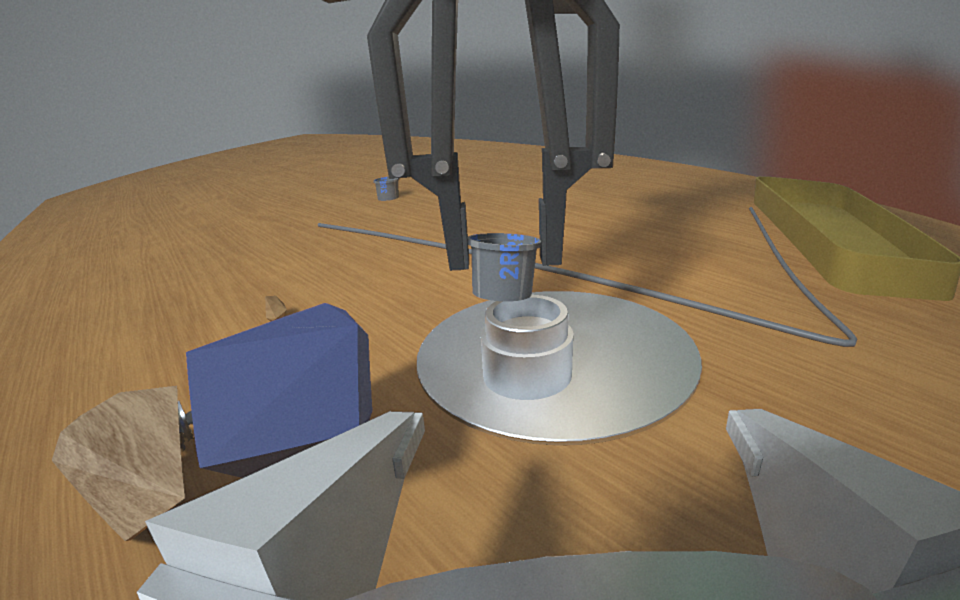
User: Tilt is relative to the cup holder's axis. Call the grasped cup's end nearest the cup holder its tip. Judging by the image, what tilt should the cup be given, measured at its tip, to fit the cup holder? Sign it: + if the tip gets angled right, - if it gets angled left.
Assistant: 5°
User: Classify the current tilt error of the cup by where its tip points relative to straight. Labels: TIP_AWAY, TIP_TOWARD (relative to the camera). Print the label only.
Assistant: TIP_TOWARD
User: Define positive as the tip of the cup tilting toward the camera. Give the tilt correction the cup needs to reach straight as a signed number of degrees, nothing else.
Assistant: -8
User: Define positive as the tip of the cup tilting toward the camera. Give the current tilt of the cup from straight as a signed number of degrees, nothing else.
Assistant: 8
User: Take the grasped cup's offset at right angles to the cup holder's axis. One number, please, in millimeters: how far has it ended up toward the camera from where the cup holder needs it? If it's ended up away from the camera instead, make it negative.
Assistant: -8.6 mm
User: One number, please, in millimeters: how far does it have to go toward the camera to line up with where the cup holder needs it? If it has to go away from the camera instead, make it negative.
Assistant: +8.6 mm
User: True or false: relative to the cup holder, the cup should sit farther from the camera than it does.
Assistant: False
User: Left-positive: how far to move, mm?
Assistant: -8.9 mm
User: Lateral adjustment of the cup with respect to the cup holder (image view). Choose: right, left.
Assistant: Right
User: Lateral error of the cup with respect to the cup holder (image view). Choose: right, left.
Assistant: Left
